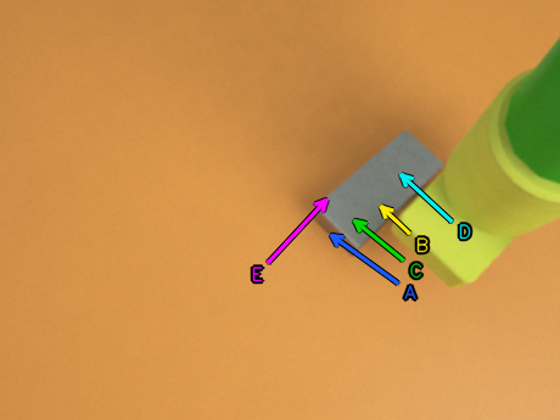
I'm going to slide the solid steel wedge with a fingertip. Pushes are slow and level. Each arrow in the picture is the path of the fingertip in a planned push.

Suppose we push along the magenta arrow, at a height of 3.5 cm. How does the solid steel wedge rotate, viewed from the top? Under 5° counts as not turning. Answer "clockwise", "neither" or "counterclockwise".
clockwise
